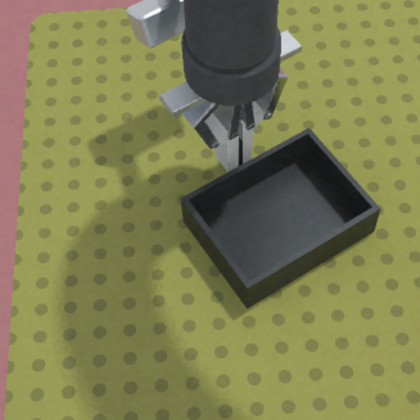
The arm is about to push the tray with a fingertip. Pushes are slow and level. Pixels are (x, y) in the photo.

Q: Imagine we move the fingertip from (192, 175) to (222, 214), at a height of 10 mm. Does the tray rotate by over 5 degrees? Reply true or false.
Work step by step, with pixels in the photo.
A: In the photo, it goes mostly down.
The center of mass is at (278, 218).
The push's line passes left of the center of mass.
Pushing down, left of the center of mass, turns it counterclockwise.
Answer: true
